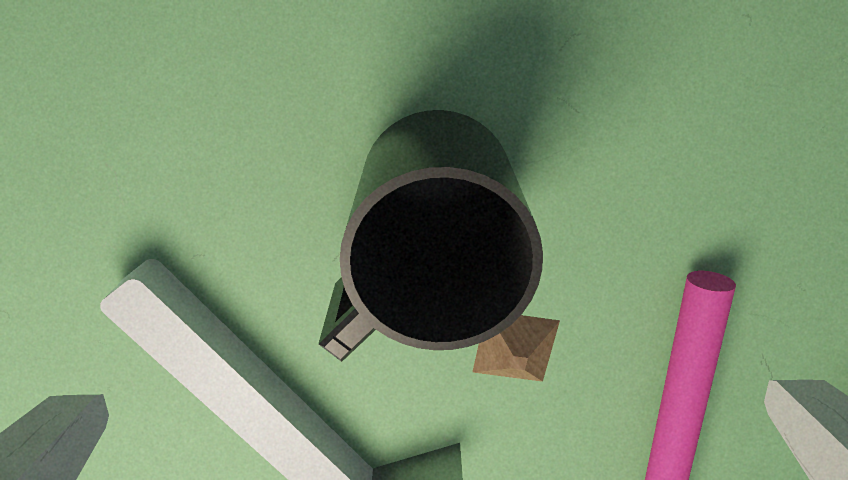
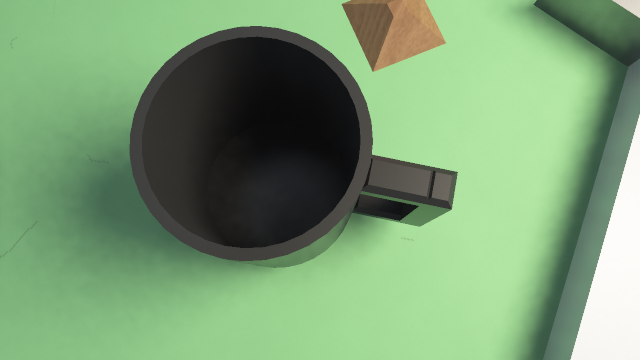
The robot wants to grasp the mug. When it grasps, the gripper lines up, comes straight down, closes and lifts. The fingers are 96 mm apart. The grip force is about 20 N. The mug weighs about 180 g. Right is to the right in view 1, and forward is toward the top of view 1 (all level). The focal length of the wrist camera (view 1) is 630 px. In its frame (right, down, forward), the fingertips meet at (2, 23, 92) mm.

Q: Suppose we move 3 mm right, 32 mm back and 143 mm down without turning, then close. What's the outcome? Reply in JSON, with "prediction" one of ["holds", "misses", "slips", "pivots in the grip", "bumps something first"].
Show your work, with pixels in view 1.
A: Open fingertips: (308, 229) and (565, 223)
Their height above the table: 61 mm
Way in: clear.
The fingers overlap it by 24 mm from their tips.
Width at the pads: 68 mm
Once gripped, the pads press on it head-on.
Weight: about 180 g
Center of mass: (427, 223), 11 mm horizontally from the middle of where it's gripped
The pads can hold that.
Answer: {"prediction": "holds"}

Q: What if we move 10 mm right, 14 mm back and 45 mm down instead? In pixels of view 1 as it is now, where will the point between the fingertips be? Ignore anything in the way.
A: (477, 319)

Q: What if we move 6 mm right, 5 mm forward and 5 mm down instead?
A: (471, 348)

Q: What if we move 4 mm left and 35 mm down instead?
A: (412, 285)

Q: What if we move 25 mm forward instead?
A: (435, 238)
